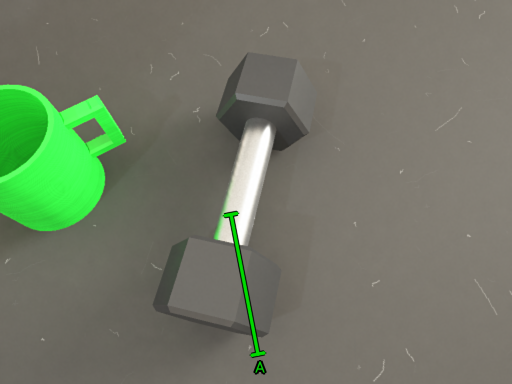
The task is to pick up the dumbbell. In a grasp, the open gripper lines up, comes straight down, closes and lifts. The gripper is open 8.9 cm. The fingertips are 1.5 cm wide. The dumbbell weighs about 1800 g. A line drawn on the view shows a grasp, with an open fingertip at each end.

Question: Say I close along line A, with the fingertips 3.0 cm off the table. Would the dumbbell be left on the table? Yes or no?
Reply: Yes
